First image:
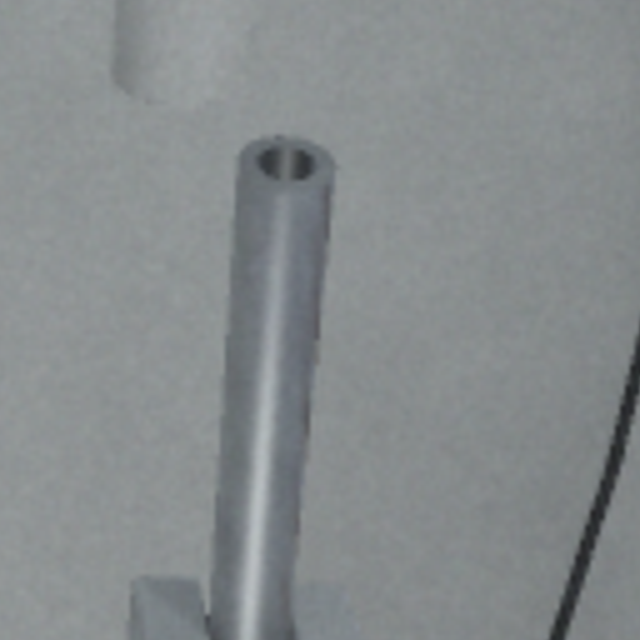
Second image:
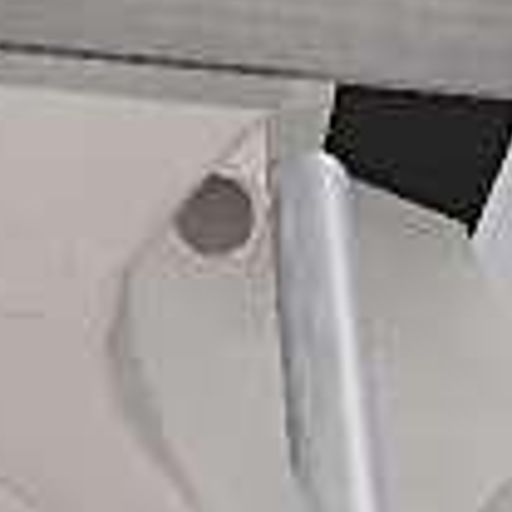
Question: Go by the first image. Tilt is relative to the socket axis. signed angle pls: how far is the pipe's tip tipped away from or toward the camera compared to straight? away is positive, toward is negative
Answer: -8°

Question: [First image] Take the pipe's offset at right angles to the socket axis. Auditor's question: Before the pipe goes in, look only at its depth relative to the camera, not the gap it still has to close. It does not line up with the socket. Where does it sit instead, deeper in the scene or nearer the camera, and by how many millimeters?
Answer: Nearer the camera, 4 mm

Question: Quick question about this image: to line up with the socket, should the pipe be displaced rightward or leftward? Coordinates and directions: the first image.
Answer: It should be displaced leftward.

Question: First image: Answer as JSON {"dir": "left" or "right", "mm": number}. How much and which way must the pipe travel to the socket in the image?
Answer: {"dir": "left", "mm": 9}
